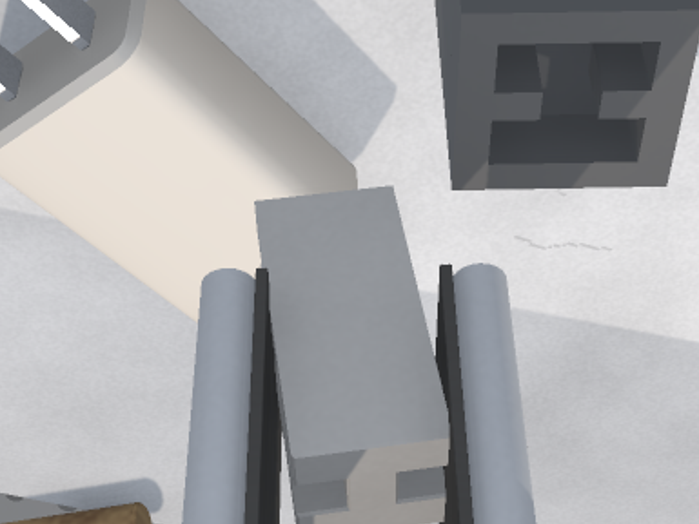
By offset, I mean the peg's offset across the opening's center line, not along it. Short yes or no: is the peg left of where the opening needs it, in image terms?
Yes

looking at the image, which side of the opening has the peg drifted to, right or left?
left

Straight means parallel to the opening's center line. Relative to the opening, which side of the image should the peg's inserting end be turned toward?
Right

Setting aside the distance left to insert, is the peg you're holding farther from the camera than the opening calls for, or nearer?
Farther
